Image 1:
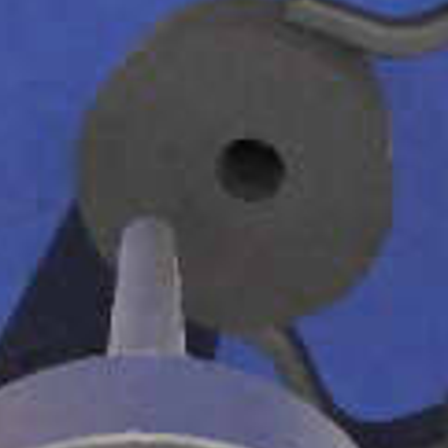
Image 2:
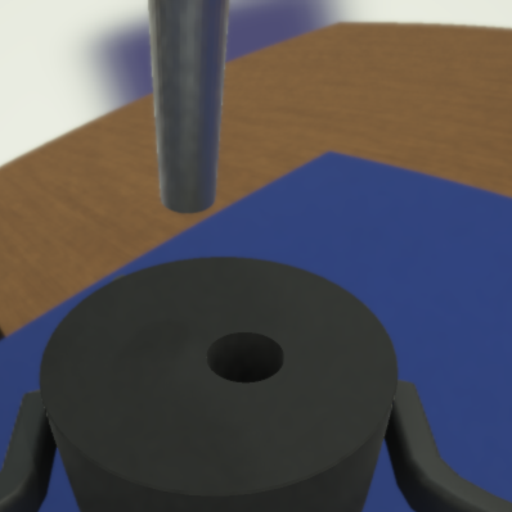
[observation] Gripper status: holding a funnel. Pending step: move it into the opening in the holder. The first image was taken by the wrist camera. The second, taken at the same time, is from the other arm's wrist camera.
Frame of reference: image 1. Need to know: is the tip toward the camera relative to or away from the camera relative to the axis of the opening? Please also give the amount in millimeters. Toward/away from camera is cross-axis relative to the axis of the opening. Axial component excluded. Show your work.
Image 1: tip at (148, 240), opening at (250, 170)
Image 2: tip at (188, 197), opening at (245, 356)
Let g be the gap along the axis, d the offset away from image 1's camera, and s the offset to the right in image 1
s ≈ -11.4 mm
In image 1 it looks 14.7 mm out along the axis: 0.4 g + 0.91 d + 0.08 s = 14.7
In image 2 it looks 23.1 mm out along the axis: 0.76 g - 0.05 d - 0.65 s = 23.1
Solving: g = 21.2 mm, d = 7.9 mm
So: Away, 7.9 mm
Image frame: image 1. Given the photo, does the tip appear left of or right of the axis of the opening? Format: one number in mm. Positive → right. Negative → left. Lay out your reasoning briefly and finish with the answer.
Tip at (148, 240), opening at (250, 170)
Gap along the axis ≈ 21.2 mm
Pushed straight in, it lands at (173, 185)
Its miss has a component of 66.6 px left
Scale that way ≈ 5.84 px/mm
Offset = 66.6 / 5.84 = 11.4 mm
So: -11.4
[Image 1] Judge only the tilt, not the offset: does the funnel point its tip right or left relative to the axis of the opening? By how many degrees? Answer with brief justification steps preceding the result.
Tip at (148, 240)
30 mm back along its center line: (146, 356)
If it were straight, that would be at (99, 349)
The difference has a component of 46.8 px right
At about 8.08 px/mm, that's 46.8 / 8.08 = 5.8 mm
Its tail end leans asin(5.8 / 30) = 11° that way, so its tip points left
So: Left, 11 degrees
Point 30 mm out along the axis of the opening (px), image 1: (227, 252)
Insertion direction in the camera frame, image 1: [0.20, -0.22, 0.96]
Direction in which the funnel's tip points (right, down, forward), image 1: [0.00, -0.24, 0.97]
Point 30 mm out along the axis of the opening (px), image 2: (246, 168)
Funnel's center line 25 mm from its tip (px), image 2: (188, 35)
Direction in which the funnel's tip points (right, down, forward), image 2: [-0.04, 0.69, 0.72]
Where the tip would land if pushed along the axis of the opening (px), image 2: (194, 313)
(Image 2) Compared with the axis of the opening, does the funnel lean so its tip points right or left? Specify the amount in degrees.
Left, 3 degrees
